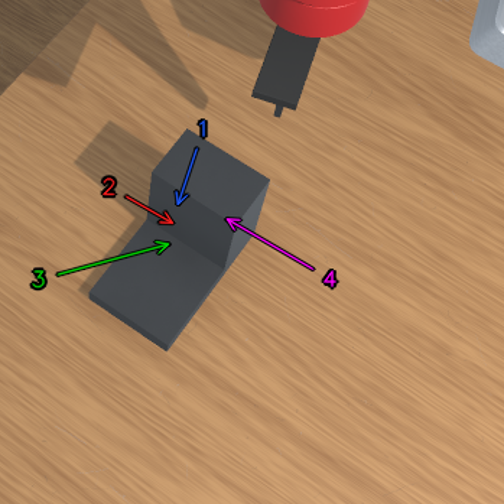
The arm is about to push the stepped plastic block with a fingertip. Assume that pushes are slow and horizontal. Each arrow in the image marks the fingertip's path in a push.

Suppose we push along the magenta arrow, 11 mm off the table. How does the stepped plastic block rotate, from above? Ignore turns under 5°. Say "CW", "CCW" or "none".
CCW
